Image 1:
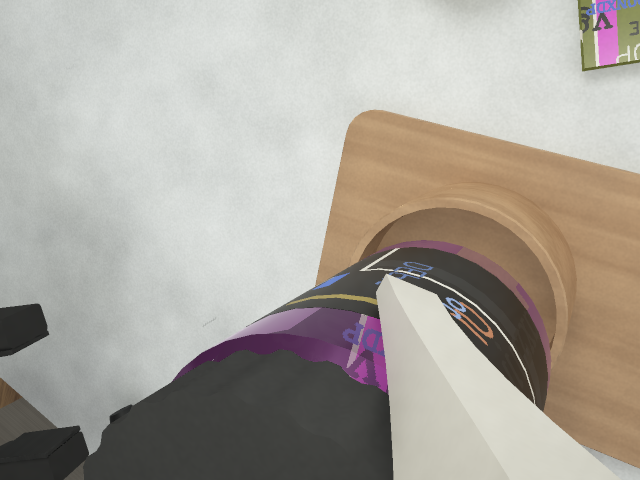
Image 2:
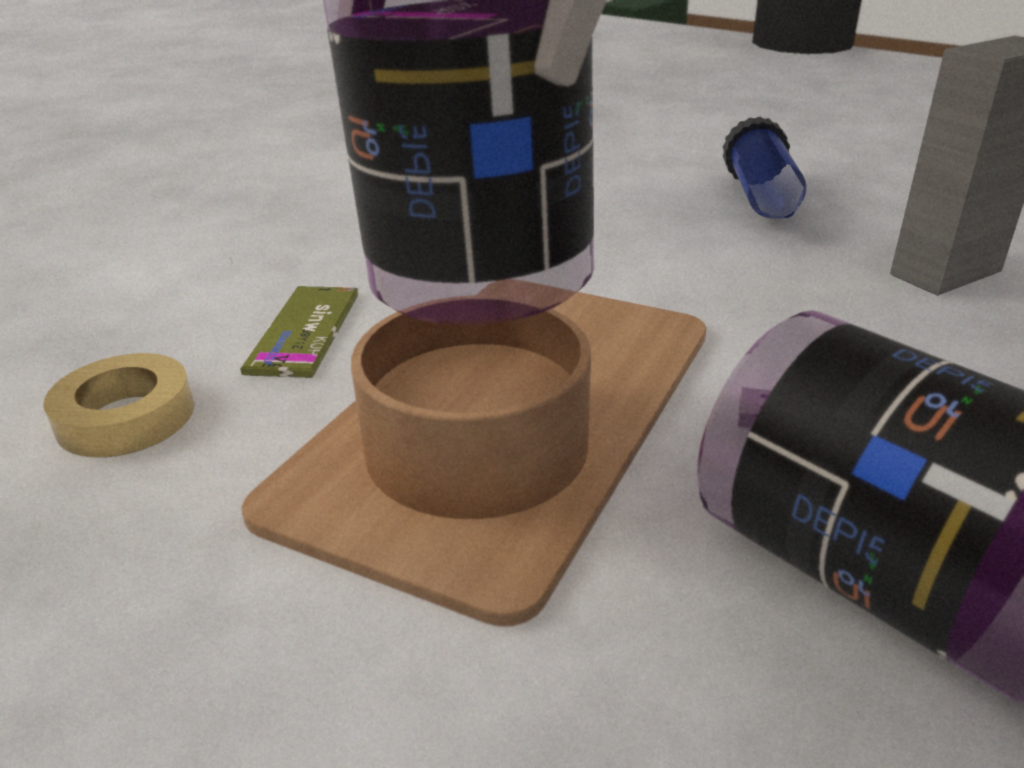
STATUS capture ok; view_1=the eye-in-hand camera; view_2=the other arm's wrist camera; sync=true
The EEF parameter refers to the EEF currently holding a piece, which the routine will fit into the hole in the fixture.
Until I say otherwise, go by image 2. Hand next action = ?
Shift the piece 3.2 mm left and 0.6 mm towards the camera. Then push it straight in.
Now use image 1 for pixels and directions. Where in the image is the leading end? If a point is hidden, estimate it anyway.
(432, 348)
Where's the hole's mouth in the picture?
(446, 309)
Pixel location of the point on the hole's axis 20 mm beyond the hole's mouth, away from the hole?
(422, 339)
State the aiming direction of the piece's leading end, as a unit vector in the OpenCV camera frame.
[0.42, -0.18, 0.89]
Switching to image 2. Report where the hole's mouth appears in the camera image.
(471, 349)
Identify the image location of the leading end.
(482, 277)
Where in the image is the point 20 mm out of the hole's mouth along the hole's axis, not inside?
(466, 268)
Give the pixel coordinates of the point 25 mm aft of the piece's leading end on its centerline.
(472, 162)
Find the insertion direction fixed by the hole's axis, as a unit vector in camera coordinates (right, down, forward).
[0.02, 0.84, 0.55]
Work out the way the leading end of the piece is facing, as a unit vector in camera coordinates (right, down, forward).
[0.05, 0.85, 0.52]
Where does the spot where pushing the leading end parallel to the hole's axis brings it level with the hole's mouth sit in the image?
(485, 347)
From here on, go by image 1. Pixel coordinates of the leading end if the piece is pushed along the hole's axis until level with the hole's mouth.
(452, 321)
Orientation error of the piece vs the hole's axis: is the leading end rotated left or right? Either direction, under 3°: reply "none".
none
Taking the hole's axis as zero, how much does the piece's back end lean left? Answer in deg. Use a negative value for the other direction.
-1
